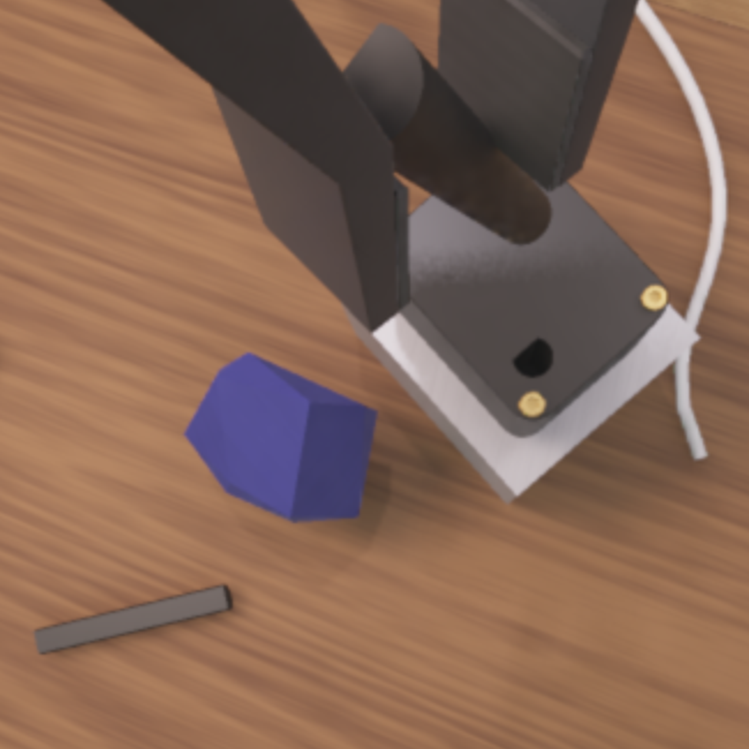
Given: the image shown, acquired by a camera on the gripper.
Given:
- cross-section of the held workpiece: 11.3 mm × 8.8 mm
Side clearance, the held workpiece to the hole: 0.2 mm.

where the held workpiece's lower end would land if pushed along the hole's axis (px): (503, 317)
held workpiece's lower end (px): (523, 215)
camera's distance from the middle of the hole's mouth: 23.2 cm
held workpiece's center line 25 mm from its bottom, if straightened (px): (535, 152)
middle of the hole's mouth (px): (532, 357)
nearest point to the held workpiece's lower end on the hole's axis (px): (565, 272)
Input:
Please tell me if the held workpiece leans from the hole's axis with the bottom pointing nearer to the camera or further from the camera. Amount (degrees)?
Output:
17.4 deg further
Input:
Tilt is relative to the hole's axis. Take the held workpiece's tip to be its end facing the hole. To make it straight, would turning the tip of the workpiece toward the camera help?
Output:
Yes
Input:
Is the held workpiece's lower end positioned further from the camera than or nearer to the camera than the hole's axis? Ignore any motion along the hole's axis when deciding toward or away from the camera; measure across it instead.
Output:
further
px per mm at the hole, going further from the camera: 3.5
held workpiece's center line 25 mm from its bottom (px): (496, 192)
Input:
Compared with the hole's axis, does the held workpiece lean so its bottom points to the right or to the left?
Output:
right
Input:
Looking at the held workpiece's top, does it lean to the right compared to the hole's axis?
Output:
no
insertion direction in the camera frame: [0.10, 0.03, 0.99]
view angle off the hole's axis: 14.4 deg
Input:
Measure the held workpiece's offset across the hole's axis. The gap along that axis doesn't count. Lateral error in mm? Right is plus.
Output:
-11.0 mm
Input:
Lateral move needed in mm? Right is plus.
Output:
11.0 mm
